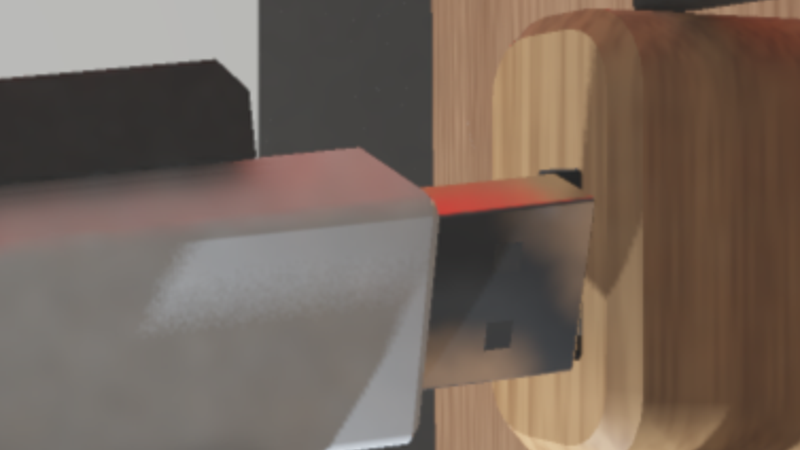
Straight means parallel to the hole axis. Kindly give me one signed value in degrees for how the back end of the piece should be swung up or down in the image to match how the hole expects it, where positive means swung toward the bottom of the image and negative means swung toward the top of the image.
-7°
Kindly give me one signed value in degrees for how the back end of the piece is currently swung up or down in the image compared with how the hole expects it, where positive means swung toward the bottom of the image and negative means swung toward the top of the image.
+7°
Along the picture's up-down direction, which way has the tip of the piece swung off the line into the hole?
Upward
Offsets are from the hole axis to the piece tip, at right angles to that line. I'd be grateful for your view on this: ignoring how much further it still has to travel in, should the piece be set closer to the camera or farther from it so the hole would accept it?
farther
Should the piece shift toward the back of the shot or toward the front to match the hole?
Toward the back
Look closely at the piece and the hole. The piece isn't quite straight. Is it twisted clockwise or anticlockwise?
clockwise
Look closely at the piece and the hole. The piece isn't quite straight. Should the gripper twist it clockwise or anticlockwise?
anticlockwise
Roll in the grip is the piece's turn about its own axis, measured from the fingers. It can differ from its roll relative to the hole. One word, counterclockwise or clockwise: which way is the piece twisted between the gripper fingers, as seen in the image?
clockwise
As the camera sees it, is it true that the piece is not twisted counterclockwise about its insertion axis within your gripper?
Yes
